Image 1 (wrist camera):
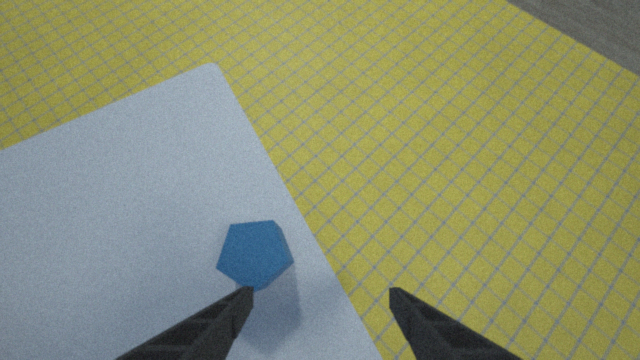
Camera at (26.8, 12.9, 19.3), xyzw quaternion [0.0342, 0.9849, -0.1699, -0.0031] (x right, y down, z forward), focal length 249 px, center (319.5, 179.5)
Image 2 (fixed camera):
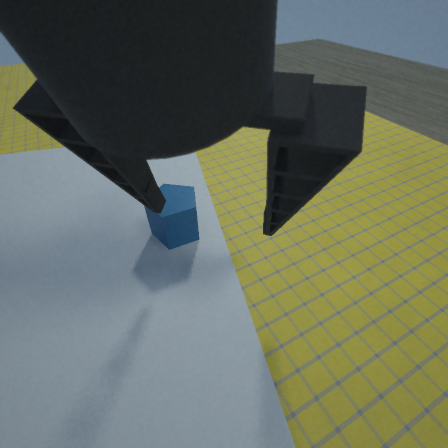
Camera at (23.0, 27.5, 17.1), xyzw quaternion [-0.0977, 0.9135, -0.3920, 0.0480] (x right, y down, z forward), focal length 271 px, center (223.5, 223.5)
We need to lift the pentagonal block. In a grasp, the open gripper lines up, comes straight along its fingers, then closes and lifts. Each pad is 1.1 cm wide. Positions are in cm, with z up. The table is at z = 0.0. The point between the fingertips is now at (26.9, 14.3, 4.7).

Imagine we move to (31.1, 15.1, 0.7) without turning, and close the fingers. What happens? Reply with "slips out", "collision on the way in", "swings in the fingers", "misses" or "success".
misses
